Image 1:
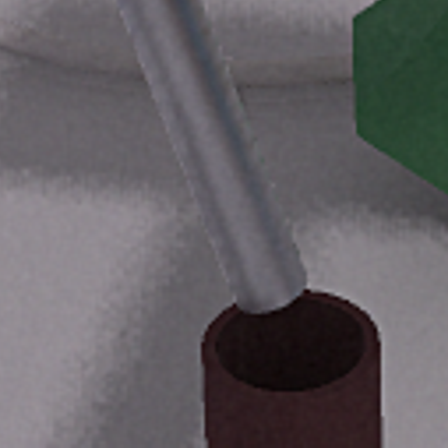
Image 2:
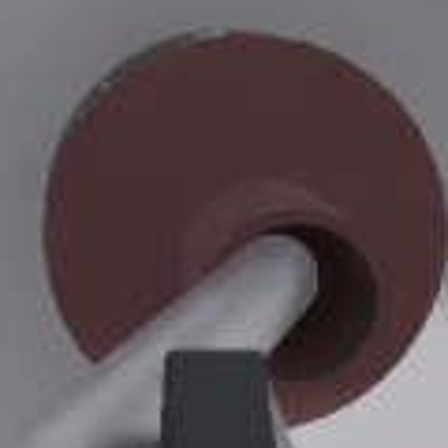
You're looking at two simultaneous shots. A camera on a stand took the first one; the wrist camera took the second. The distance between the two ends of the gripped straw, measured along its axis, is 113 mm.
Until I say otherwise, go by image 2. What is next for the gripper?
Swing the gripped straw's rear end 17 degrees to the right, pivoting on its leading end. Shift the gripped straw 4 mm to the right and 4 mm toward the bottom of the picture. Then slide it straight in.
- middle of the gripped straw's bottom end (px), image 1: [271, 289]
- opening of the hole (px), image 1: [290, 344]
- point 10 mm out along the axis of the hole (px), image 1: [288, 283]
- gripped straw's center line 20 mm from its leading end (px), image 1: [223, 166]
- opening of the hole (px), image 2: [297, 303]
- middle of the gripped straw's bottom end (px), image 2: [275, 277]
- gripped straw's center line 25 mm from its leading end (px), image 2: [236, 315]
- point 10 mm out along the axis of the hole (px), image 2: [310, 319]
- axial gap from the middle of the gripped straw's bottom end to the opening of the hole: 5 mm
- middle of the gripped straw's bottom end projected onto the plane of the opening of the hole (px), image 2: [269, 269]
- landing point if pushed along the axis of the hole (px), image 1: [272, 321]
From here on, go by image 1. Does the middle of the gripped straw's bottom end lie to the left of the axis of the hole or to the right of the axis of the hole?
left
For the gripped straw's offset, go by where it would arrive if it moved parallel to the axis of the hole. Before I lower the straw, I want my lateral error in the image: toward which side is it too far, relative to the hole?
The left.
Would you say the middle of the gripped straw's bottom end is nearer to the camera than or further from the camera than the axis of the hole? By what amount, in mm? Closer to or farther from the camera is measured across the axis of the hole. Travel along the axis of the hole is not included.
5 mm further
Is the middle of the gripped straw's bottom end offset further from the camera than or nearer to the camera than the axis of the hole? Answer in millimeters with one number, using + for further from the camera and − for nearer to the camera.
5
